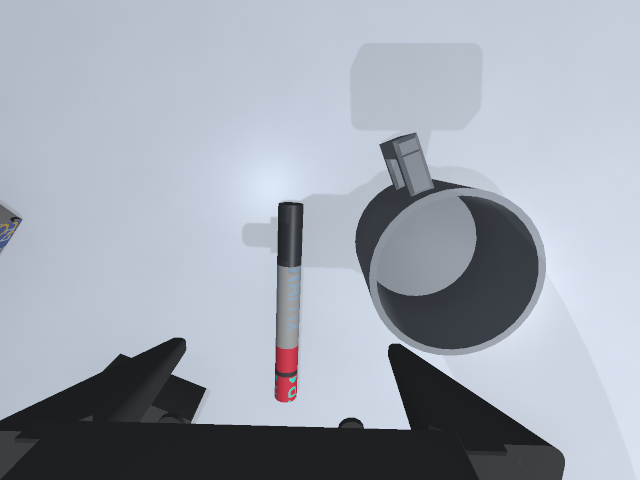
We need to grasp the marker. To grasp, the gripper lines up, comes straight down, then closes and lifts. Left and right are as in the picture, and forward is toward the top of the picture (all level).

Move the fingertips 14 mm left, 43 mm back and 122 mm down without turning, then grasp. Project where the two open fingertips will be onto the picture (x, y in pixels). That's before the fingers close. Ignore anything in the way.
(234, 312) and (334, 315)

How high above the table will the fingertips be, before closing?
7 mm

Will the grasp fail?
No.

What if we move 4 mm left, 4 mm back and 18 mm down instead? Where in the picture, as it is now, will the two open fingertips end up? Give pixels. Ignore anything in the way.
(194, 330) and (370, 334)

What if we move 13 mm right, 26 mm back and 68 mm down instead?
(259, 325) and (387, 328)
